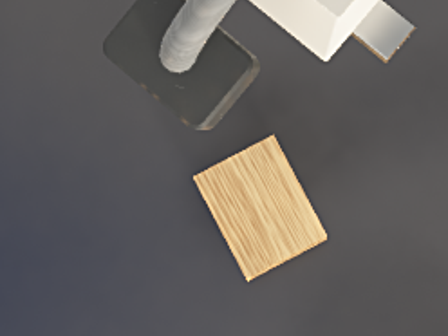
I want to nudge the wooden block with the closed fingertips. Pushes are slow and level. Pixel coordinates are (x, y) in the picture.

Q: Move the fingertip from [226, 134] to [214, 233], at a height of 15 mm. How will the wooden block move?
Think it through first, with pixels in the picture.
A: In the picture, it goes mostly down.
The center of mass is at [260, 208].
The push's line passes left of the center of mass.
Pushing down, left of the center of mass, turns it counterclockwise.
Answer: It slides, and turns counterclockwise by about 40° (seen from above).
